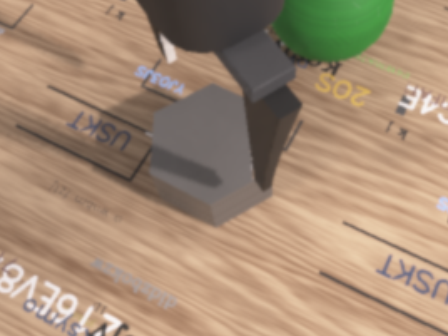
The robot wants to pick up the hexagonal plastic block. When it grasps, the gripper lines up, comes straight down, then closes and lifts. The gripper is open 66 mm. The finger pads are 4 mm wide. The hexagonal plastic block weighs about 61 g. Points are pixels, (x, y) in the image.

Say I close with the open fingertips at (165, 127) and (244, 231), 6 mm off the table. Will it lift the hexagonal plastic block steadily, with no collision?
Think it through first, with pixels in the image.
Way in: clear.
The fingers overlap it by 23 mm from their tips.
Width at the pads: 52 mm
Once gripped, the pads press on it head-on.
Weight: about 61 g
Center of mass: (214, 155), 9 mm horizontally from the middle of where it's gripped
The pads can hold that.
Answer: Yes
